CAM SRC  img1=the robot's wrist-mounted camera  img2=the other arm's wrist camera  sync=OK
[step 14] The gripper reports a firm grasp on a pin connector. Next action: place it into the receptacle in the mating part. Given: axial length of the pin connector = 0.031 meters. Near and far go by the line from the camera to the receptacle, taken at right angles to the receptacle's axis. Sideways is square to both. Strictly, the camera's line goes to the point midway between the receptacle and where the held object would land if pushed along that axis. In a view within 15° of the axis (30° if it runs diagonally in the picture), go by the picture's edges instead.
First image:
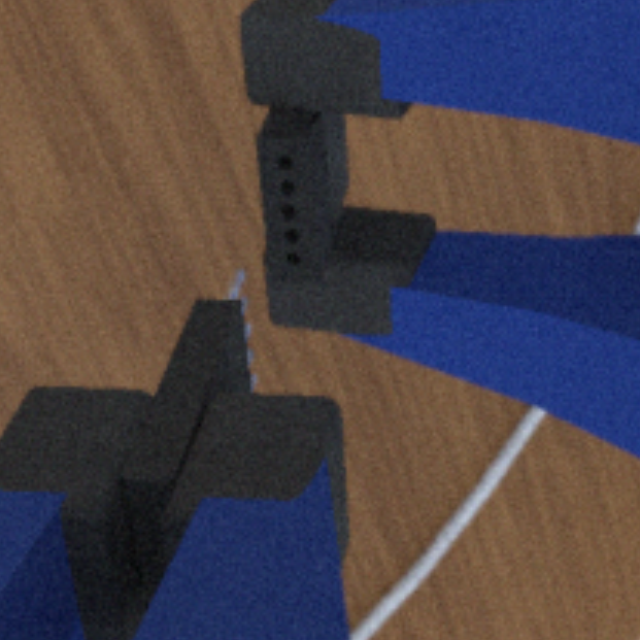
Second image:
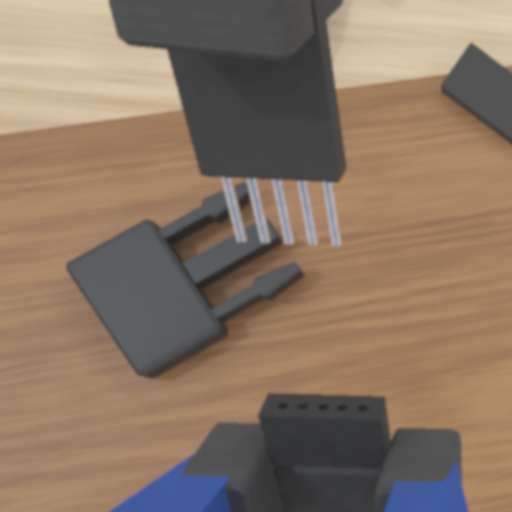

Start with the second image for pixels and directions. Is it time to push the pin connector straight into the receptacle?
Yes. It's lined up and straight, so push it straight in.

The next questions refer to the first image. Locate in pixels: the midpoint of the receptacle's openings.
(288, 212)

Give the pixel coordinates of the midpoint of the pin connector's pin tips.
(245, 327)

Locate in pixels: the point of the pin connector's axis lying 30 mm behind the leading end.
(165, 547)

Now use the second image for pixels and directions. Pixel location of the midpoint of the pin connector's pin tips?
(289, 242)

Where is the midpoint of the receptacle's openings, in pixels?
(322, 406)

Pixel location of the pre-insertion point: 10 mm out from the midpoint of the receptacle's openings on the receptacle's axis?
(309, 338)

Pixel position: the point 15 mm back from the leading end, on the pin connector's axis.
(258, 91)

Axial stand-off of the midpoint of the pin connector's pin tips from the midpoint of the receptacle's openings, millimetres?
22.0 mm

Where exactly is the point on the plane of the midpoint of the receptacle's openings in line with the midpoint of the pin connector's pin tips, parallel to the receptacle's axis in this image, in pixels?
(323, 405)

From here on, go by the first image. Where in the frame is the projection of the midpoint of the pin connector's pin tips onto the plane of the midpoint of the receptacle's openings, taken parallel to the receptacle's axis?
(287, 212)

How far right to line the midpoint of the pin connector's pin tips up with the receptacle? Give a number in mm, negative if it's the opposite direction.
0.1
